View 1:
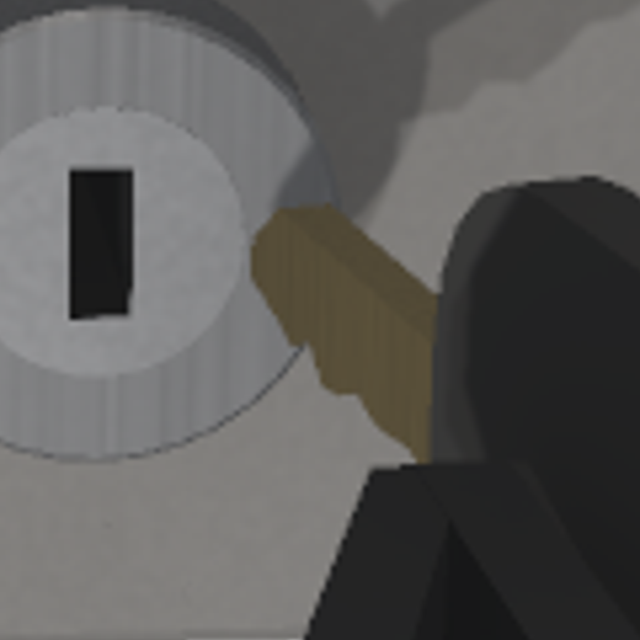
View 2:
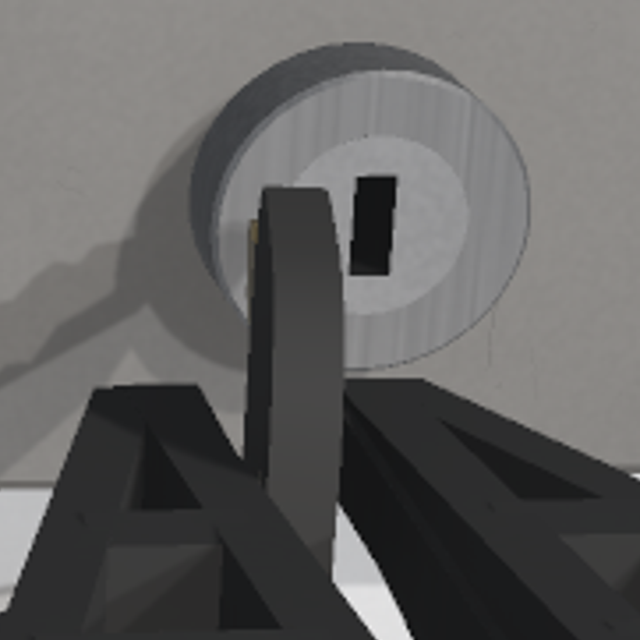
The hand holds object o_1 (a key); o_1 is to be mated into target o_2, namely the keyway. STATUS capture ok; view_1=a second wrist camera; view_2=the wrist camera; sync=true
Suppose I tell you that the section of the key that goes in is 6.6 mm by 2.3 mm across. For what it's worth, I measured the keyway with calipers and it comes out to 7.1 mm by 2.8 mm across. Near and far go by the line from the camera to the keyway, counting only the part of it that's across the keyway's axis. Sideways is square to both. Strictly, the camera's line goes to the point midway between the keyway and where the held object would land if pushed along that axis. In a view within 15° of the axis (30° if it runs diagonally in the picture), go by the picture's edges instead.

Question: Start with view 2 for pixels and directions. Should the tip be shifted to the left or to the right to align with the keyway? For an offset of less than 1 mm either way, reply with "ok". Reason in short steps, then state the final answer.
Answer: Tip at (266, 234), keyway at (372, 225)
Gap along the axis ≈ 1.5 mm
Pushed straight in, it lands at (260, 226)
Its miss has a component of 112.4 px to the left
Scale that way ≈ 15.07 px/mm
Offset = 112.4 / 15.07 = 7.5 mm
Answer: right

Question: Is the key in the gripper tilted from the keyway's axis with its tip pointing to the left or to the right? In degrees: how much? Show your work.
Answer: Tip at (266, 234)
30 mm back along its center line: (284, 425)
If it were straight, that would be at (406, 428)
The difference has a component of 117.8 px to the left
At about 18.51 px/mm, that's 117.8 / 18.51 = 6.4 mm
Its back end leans asin(6.4 / 30) = 12° that way, so its tip points to the right
Answer: right, 12°

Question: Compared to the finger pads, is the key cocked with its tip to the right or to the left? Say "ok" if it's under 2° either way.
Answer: right
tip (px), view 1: (276, 254)
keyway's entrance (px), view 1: (101, 243)
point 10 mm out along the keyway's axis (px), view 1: (128, 327)
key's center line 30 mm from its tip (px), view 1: (584, 538)
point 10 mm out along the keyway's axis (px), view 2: (419, 281)
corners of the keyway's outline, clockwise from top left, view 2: (355, 175), (397, 174), (389, 275), (348, 276)
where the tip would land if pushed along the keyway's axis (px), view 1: (271, 242)
